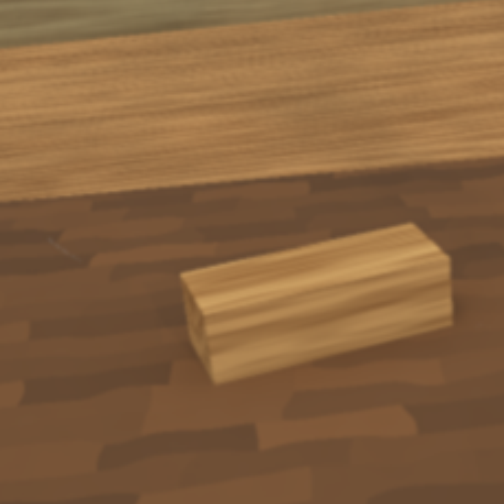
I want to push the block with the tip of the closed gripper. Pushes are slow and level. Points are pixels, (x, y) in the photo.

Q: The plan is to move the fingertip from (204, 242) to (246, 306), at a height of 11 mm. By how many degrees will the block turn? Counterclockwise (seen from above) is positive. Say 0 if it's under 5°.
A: 30
